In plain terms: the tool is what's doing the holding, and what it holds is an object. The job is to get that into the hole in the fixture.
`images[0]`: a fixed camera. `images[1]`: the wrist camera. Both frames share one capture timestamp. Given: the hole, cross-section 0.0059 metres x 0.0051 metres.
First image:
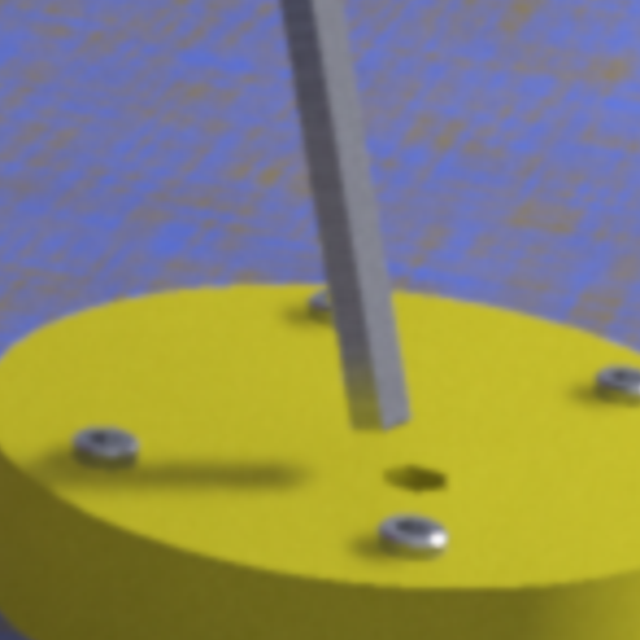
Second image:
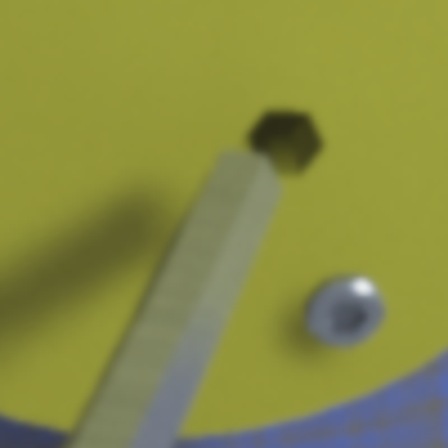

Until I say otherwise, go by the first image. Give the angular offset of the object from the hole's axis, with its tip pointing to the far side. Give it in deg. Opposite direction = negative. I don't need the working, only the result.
-6.7

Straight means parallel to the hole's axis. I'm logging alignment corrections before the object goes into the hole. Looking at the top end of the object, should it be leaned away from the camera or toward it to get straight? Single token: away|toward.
toward

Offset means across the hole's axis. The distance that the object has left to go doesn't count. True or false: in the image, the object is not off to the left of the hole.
False

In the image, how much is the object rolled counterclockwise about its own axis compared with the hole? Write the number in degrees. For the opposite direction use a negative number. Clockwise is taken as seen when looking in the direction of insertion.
2.8

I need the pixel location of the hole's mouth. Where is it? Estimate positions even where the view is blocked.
(414, 478)

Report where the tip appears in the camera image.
(381, 424)

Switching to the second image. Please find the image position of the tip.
(242, 182)

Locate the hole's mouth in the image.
(283, 144)

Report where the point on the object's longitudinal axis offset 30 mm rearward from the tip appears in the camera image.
(137, 405)

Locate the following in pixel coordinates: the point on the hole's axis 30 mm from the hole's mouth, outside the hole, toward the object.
(341, 369)

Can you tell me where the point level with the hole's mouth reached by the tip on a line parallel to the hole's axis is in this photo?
(236, 154)

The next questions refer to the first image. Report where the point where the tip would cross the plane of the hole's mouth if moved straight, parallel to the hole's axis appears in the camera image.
(375, 472)
